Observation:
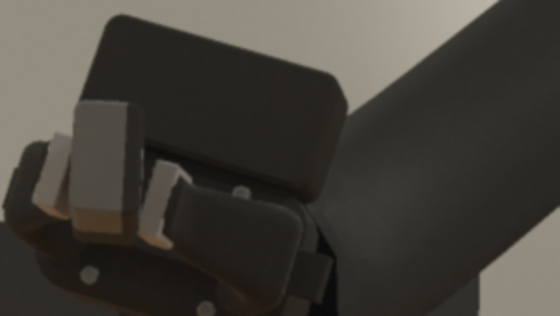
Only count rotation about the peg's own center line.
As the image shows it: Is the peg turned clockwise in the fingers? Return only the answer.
no
